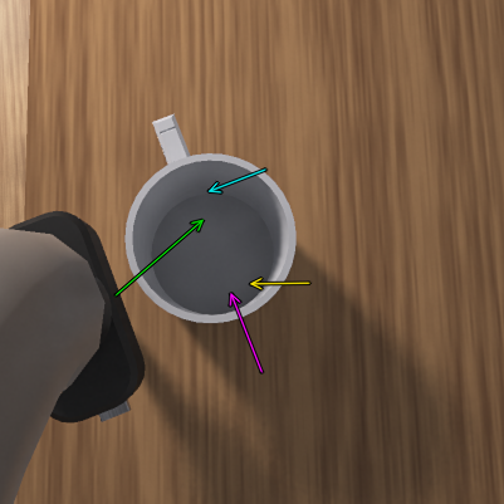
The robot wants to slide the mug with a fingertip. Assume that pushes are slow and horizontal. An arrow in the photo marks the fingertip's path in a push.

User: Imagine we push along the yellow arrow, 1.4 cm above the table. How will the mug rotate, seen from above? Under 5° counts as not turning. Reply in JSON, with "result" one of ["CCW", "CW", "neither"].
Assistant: {"result": "CW"}

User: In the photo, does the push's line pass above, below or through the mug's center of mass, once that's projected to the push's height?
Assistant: Below it

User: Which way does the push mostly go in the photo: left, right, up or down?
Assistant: left
